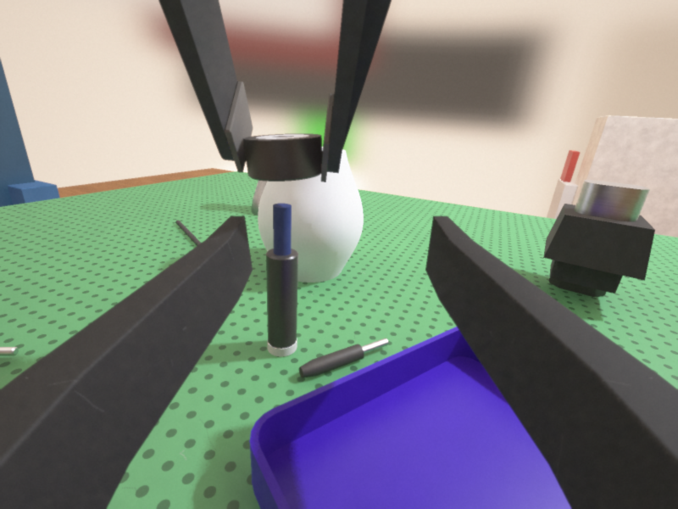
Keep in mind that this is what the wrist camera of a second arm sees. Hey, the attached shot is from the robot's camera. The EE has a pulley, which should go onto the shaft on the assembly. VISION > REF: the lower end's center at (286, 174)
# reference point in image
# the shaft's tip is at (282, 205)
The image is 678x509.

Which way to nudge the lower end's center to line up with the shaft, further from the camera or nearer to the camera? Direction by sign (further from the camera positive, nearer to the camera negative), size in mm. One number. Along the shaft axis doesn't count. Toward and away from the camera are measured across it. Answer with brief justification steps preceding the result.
Lower end at (286, 174), shaft at (282, 205)
Gap along the axis ≈ 14.5 mm
Pushed straight on, it lands at (286, 208)
Its miss has a component of 3.2 px nearer to the camera
Scale that way ≈ 0.58 px/mm
Offset = 3.2 / 0.58 = 5.5 mm
Final answer: 5.5
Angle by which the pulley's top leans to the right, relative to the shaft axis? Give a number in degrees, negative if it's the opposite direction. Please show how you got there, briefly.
Lower end at (286, 174)
10 mm back along its center line: (284, 148)
If it were straight, that would be at (286, 148)
The difference has a component of 2.4 px to the left
At about 2.55 px/mm, that's 2.4 / 2.55 = 0.9 mm
Its top leans asin(0.9 / 10) = 5° that way, so its lower end points to the right
Final answer: -5
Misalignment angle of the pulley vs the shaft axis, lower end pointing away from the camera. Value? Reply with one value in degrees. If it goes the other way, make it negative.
1
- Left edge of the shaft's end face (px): (272, 205)
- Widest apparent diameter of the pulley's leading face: 75 px
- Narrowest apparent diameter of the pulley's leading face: 13 px
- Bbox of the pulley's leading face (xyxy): [248, 168, 323, 181]
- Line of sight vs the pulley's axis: 80°
